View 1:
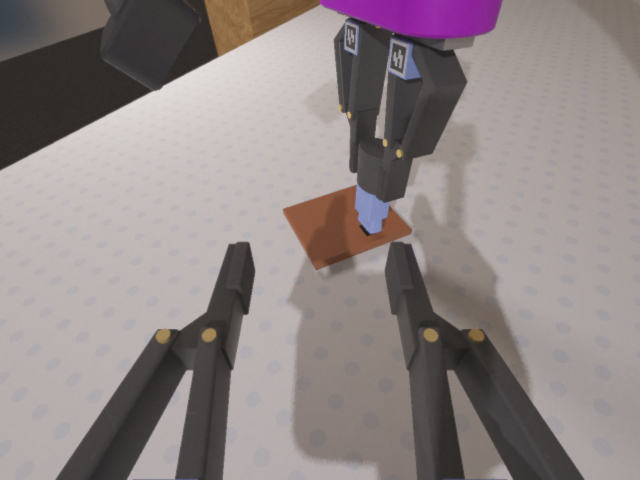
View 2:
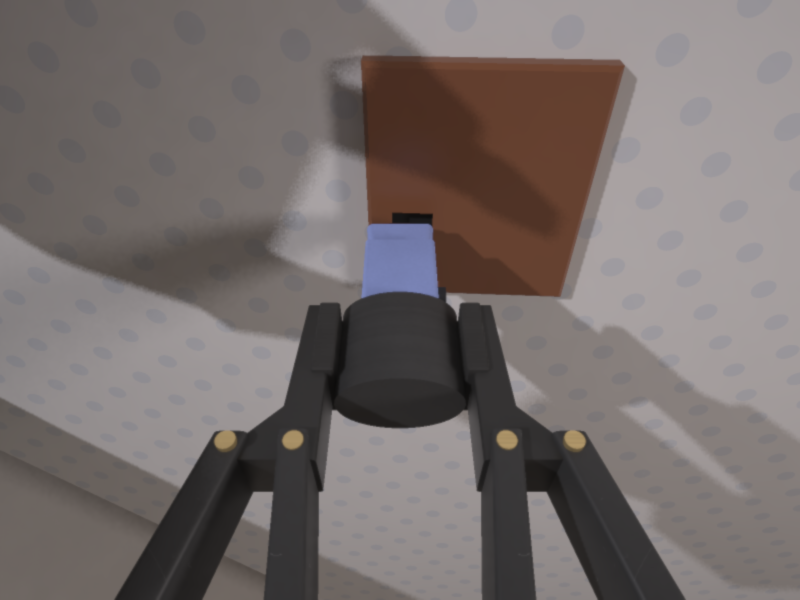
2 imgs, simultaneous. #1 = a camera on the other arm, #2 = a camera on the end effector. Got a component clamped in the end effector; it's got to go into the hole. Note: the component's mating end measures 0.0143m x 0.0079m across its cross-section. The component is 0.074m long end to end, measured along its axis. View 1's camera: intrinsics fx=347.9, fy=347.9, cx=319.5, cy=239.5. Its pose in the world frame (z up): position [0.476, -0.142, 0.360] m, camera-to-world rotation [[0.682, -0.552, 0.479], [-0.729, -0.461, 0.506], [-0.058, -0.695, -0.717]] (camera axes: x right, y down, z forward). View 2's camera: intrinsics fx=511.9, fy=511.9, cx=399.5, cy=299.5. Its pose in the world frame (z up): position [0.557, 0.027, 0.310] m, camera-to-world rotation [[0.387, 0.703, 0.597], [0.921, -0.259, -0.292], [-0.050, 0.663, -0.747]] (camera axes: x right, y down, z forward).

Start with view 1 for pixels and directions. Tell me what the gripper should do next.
Tilt the component's back end 2 deg left and 5 deg closer to the camera, pivoting on its tip. Move the component 2 mm left and 4 mm farther from the camera. Then guide it straight in.
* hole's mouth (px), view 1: (367, 229)
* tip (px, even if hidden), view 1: (369, 229)
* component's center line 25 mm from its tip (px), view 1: (371, 205)
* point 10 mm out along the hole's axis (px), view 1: (367, 220)
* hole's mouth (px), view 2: (412, 222)
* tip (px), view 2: (399, 227)
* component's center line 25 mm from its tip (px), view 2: (399, 274)
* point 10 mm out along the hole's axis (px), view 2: (411, 238)
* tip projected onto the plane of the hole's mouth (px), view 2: (400, 221)
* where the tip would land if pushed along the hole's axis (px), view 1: (368, 232)
